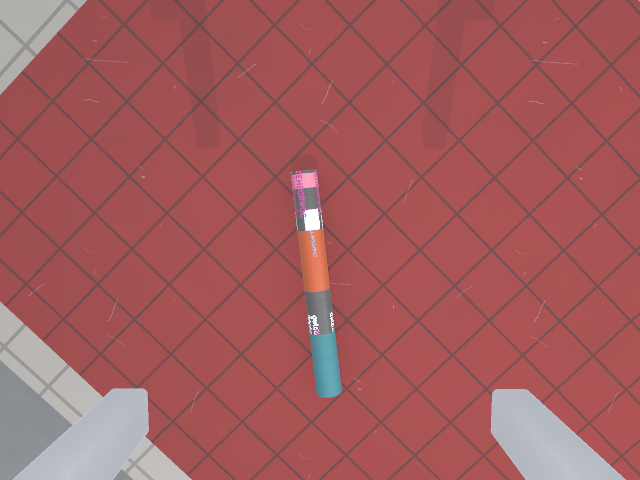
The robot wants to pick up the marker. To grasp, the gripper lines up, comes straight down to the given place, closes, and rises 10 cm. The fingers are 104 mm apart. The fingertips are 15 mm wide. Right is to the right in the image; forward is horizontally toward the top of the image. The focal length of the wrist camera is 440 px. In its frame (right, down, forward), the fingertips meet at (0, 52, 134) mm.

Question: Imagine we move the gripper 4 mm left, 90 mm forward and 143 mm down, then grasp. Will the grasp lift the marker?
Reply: No.
